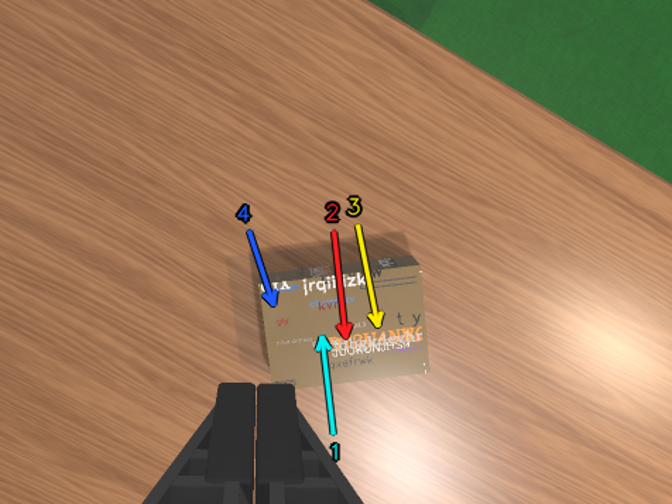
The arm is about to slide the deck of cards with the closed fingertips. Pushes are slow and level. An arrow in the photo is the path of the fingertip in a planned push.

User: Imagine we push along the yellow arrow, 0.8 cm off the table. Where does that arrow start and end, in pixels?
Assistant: From (357, 225) to (377, 325)

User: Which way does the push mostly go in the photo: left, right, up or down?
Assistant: down

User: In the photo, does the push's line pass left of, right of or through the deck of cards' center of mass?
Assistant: Right of it

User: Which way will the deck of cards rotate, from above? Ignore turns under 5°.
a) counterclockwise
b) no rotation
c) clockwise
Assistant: c
